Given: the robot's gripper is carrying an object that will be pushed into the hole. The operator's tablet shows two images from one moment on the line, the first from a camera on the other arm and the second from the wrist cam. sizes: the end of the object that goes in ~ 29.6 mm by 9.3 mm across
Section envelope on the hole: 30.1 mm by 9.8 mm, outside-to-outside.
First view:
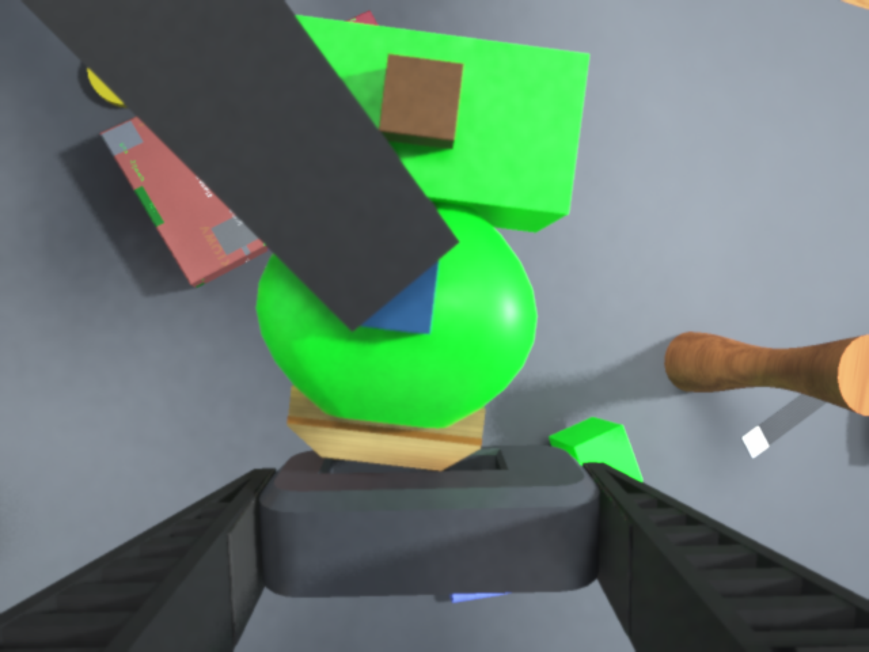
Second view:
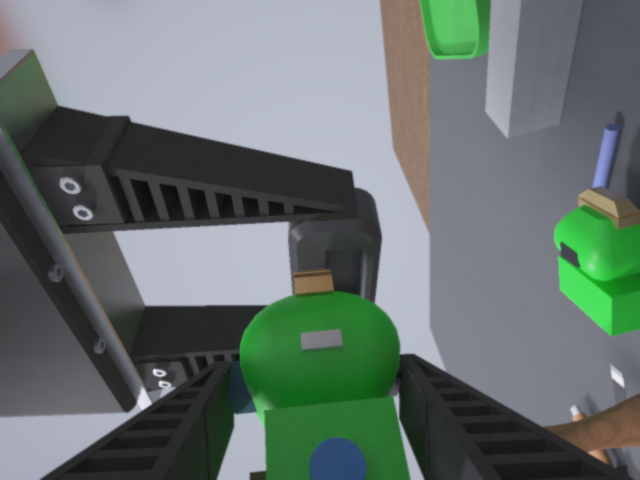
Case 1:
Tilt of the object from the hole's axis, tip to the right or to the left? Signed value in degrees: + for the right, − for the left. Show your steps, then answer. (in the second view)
Tip at (311,288)
30 mm back along its center line: (323,392)
If it were straight, that would be at (314,385)
The difference has a component of 7.6 px to the right
At about 4.2 px/mm, that's 7.6 / 4.2 = 1.8 mm
Its tail end leans asin(1.8 / 30) = 3° that way, so its tip points to the left
Answer: -3
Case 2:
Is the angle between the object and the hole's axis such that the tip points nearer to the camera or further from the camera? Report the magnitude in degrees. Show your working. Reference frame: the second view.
If it were straight, the object would be seen about 49° from end-on
It's seen about 57° from end-on
Its tail end leans 57 - 49 = 8° further from the camera, so its tip points nearer to the camera
Answer: Nearer, 8 deg
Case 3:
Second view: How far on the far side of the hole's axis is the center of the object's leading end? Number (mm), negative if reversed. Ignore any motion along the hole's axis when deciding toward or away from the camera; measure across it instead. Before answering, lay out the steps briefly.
The second view: tip at (311,288), hole at (345,287)
The first view: tip at (382,458), hole at (413,460)
Let g be the gap along the axis, d the offset away from the second view's camera, and s the offset to the right in the second view
s ≈ -9.8 mm
In the second view it looks -0.8 mm out along the axis: 0.76 g + 0.65 d + 0.03 s = -0.8
In the first view it looks -5.0 mm across the axis (right is positive): 1.0 d - 0.02 s = -5.0
Solving: g = 3.8 mm, d = -5.2 mm
Answer: -5.2
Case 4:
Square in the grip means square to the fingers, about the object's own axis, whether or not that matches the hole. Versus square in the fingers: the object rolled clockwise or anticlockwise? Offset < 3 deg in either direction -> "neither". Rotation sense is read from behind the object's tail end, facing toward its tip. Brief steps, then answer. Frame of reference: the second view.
Across its tip, its midline runs from (301,289) to (321,287)
Square in the fingers, that would run from (301,289) to (321,287)
So it's rolled about 0°
Answer: neither
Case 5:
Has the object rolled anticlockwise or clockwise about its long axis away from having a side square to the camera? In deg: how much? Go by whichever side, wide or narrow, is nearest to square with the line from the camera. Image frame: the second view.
Clockwise, 3 deg
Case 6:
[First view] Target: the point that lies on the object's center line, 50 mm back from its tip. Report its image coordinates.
(420,143)
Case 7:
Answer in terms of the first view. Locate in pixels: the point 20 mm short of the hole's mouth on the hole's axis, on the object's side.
(411,348)
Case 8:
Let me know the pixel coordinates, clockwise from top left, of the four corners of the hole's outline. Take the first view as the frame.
(332,453), (495,450), (502,468), (323,471)
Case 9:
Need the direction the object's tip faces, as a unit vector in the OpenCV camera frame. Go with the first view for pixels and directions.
[-0.12, 0.99, 0.04]
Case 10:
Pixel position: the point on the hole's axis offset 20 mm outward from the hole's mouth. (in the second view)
(351,345)
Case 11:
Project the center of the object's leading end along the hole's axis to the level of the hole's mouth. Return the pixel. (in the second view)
(311,278)
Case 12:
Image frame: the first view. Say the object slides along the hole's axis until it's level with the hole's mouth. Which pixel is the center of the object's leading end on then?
(383,481)
